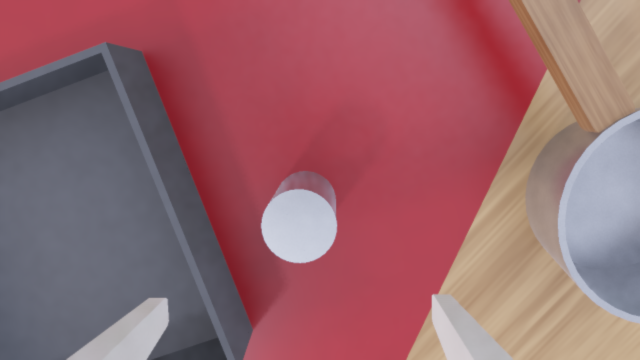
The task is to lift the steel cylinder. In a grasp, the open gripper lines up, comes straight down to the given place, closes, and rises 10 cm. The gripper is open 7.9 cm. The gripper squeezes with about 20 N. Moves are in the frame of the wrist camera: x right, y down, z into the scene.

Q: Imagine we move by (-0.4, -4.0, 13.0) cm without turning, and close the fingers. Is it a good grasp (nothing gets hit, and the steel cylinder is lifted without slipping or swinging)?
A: No.

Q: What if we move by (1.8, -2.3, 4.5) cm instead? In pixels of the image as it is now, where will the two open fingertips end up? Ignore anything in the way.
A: (247, 222) and (453, 218)
